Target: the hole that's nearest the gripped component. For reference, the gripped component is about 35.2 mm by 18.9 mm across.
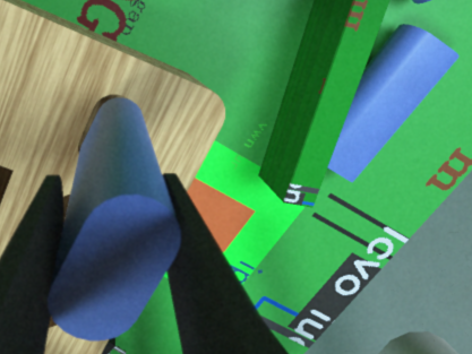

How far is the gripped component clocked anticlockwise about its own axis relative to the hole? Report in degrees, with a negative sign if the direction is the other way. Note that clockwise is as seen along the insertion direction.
-2.6
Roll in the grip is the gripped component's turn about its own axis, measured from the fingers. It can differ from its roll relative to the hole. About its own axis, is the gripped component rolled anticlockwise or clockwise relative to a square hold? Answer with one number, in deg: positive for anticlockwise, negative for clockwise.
-26.3
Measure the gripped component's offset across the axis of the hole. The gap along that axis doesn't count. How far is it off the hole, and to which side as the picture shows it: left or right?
1.5 mm to the right
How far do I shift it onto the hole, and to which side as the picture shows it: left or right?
1.5 mm to the left
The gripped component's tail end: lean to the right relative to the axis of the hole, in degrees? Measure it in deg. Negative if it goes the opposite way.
0.0
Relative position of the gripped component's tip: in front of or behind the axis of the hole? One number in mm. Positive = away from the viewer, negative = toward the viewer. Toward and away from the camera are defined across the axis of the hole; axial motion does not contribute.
-3.0
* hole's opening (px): (107, 132)
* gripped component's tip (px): (110, 137)
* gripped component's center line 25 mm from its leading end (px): (111, 160)
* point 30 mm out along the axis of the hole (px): (107, 157)
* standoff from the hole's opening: 15.9 mm
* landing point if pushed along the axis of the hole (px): (110, 126)
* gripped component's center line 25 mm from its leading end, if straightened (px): (111, 160)
